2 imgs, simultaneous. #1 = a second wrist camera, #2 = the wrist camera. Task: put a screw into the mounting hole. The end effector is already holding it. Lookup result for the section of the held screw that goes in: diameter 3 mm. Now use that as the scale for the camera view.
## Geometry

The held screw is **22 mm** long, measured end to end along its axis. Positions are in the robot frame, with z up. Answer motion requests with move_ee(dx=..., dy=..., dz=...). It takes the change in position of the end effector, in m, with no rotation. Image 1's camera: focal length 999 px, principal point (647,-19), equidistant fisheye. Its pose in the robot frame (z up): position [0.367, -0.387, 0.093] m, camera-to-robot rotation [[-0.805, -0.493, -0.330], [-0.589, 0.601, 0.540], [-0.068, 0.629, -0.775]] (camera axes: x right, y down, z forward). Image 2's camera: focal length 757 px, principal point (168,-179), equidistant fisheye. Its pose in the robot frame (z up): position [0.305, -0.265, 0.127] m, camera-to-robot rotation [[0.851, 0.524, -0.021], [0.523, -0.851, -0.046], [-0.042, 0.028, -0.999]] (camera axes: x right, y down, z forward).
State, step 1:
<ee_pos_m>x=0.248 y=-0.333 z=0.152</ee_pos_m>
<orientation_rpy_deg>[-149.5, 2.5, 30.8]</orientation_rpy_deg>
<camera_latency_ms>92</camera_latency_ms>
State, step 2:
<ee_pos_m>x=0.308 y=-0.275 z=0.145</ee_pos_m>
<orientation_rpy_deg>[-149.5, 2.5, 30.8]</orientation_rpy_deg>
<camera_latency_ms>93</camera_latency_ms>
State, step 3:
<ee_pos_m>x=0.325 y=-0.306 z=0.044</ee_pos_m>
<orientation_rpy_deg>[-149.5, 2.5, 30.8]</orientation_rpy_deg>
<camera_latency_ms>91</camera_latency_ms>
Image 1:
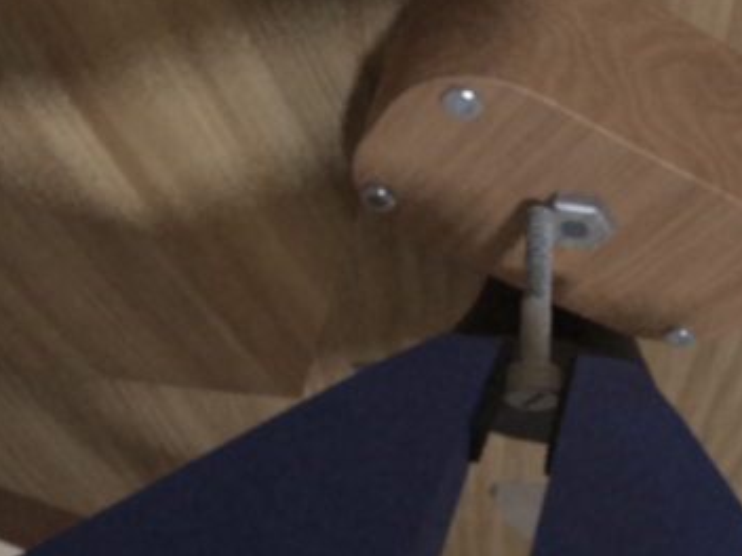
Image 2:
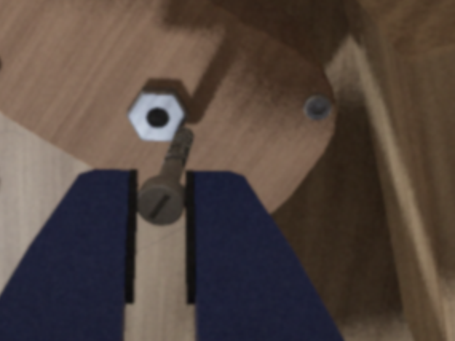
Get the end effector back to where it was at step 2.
move_ee(dx=-0.017, dy=0.031, dz=0.101)

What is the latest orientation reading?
[-149.5, 2.5, 30.8]

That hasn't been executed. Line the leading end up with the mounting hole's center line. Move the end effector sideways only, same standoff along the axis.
move_ee(dx=-0.005, dy=0.000, dz=0.000)
